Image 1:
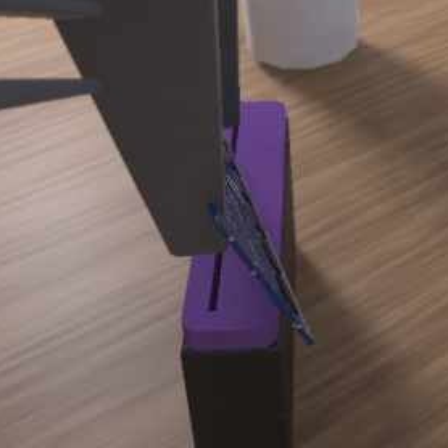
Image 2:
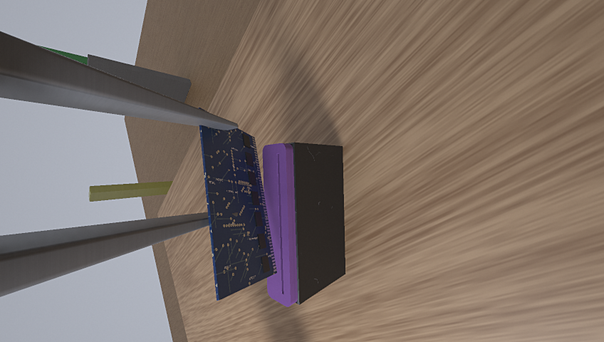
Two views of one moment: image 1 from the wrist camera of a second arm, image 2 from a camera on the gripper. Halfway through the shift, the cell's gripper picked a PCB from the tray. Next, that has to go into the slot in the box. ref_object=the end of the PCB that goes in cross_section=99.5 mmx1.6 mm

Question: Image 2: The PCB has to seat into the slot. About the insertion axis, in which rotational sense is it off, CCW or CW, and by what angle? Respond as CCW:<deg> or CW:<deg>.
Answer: CCW:18
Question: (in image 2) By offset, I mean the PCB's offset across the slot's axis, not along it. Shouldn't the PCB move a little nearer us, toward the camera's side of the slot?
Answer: Yes
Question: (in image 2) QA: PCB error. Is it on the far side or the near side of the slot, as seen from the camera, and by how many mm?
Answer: Far side, 6.5 mm
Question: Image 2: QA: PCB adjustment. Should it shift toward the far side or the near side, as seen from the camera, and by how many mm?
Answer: Near side, 6.5 mm
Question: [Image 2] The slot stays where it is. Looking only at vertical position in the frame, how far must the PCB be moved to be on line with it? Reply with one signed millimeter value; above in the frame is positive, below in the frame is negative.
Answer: -19.2 mm
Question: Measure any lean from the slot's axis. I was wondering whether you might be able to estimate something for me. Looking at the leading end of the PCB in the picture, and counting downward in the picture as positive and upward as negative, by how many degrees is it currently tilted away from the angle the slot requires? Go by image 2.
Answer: +7°
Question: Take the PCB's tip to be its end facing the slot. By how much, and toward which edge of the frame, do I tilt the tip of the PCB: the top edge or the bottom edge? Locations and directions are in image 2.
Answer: 7° toward the top edge
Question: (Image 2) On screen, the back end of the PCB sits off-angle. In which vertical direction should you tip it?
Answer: Down
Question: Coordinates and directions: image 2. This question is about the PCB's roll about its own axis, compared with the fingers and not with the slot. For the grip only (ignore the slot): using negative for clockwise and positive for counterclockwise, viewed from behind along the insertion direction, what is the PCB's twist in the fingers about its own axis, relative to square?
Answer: 16°
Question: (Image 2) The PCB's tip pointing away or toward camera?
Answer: away
